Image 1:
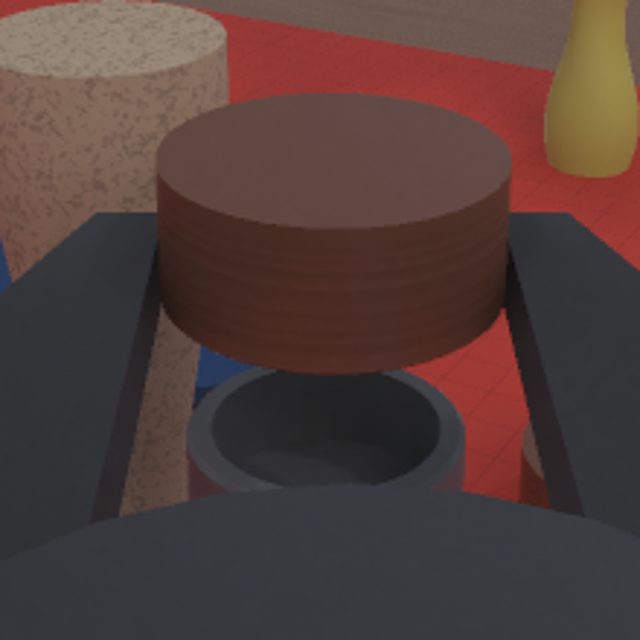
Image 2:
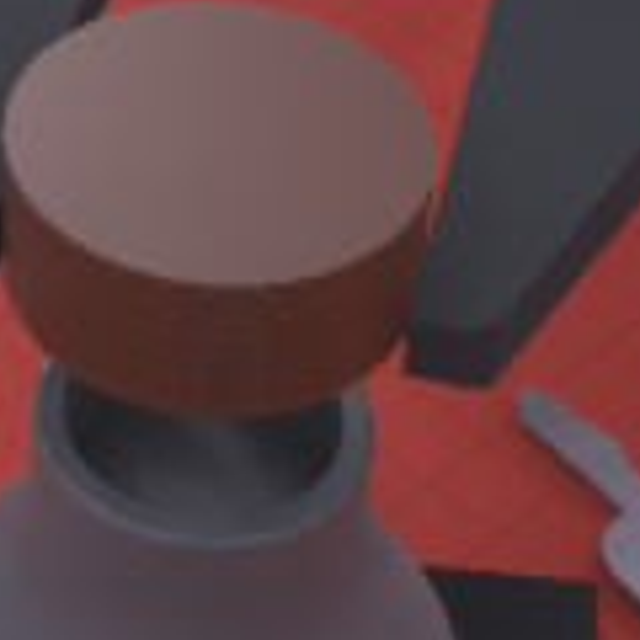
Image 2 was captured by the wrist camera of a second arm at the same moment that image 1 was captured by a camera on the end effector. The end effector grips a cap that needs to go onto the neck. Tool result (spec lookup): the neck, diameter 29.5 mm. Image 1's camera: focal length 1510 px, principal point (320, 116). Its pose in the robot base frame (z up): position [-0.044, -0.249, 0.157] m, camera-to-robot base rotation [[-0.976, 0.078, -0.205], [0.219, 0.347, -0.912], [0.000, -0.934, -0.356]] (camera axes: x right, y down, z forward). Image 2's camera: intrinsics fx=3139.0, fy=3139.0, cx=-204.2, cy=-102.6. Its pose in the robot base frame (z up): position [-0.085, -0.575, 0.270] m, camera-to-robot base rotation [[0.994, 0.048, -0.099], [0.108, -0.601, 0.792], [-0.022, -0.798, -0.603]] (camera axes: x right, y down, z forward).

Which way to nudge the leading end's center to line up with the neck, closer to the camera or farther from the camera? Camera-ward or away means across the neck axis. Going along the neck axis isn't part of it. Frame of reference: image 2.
closer

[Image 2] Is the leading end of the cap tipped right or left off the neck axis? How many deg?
0 deg
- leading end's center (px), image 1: (332, 288)
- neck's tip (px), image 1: (326, 423)
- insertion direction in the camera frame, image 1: [0.00, 0.93, 0.36]
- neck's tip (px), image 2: (203, 412)
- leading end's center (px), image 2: (209, 268)
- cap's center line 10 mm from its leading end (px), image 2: (215, 178)
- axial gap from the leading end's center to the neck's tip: 16.4 mm
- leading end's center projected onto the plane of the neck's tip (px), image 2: (198, 405)
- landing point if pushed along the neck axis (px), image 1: (331, 427)
